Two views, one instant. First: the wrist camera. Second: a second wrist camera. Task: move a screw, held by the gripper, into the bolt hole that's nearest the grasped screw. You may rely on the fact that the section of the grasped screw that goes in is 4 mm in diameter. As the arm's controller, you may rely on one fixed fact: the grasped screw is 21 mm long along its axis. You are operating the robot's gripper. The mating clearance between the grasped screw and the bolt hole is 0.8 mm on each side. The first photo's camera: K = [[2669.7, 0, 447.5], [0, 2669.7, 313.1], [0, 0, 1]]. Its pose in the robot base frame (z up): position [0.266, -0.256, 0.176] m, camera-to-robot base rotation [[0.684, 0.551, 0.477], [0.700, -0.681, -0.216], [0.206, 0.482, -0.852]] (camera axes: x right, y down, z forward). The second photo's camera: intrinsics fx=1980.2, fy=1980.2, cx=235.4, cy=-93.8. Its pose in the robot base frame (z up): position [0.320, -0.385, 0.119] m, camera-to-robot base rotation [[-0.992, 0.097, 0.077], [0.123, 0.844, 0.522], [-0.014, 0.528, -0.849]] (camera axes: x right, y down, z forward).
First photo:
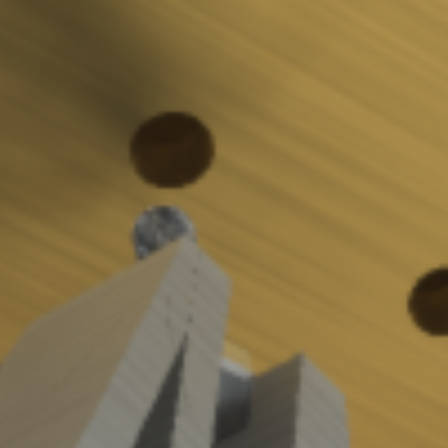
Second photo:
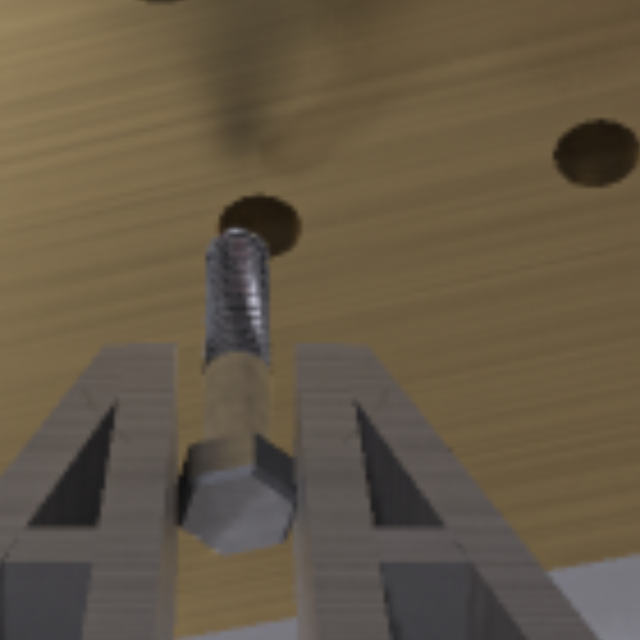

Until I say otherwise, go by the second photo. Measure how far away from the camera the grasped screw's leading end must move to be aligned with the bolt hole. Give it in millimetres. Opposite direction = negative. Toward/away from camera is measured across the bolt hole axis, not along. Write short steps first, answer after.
The second photo: leading end at (237, 252), bolt hole at (259, 227)
The first photo: leading end at (162, 230), bolt hole at (172, 150)
Let g be the gap along the axis, d the offset away from the second photo's camera, and s the offset to the right in the second photo
s ≈ -1.4 mm
In the second photo it looks 1.5 mm out along the axis: 0.66 g + 0.75 d + 0.01 s = 1.5
In the first photo it looks 4.7 mm out along the axis: 0.44 g - 0.39 d - 0.8 s = 4.7
Solving: g = 5.6 mm, d = -2.9 mm
Answer: 2.9
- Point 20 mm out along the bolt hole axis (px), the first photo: (212, 297)
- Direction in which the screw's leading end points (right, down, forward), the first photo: [-0.18, -0.48, 0.86]
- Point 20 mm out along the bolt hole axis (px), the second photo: (258, 459)
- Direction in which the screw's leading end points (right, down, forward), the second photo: [0.00, -0.51, 0.86]
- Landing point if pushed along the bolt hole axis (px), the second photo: (238, 194)
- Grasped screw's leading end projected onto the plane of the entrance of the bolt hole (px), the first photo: (153, 191)
